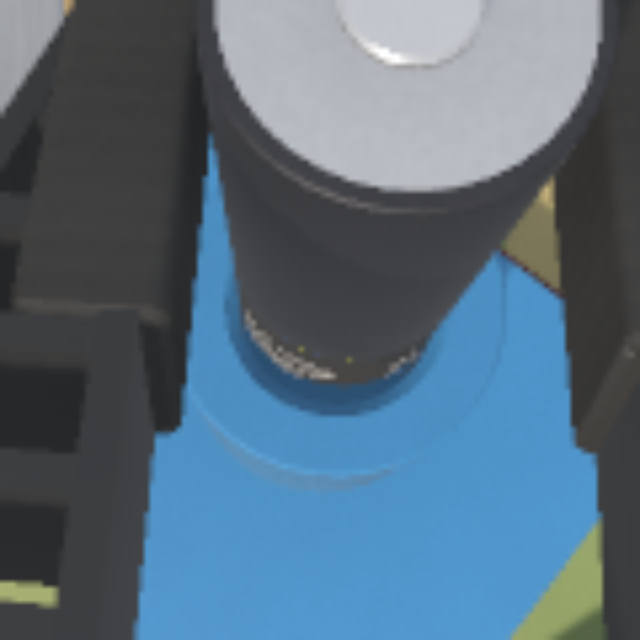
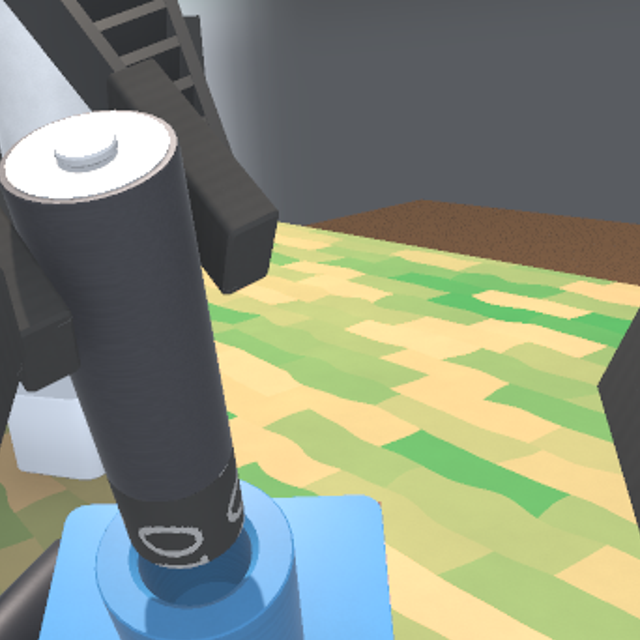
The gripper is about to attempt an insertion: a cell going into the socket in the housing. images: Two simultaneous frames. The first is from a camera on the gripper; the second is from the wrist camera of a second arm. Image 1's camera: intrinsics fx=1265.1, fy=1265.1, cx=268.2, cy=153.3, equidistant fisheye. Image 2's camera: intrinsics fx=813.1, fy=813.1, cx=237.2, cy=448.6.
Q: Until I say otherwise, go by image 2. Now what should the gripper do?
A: It's lined up and straight, so slide it straight in.
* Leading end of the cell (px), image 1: (341, 283)
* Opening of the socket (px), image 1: (337, 304)
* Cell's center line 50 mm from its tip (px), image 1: (379, 130)
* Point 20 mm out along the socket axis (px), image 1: (348, 265)
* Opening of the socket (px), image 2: (193, 550)
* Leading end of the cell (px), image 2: (186, 519)
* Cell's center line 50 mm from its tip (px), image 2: (125, 293)
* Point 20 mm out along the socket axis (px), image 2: (175, 483)
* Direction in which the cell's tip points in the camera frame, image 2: [0.11, 0.66, 0.74]
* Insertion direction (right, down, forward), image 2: [0.11, 0.66, 0.75]
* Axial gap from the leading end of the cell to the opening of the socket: 10 mm
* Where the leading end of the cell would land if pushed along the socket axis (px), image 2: (194, 551)
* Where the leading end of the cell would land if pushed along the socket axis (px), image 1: (337, 301)
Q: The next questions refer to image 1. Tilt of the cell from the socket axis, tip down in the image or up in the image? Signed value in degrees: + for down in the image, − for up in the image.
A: -0.3
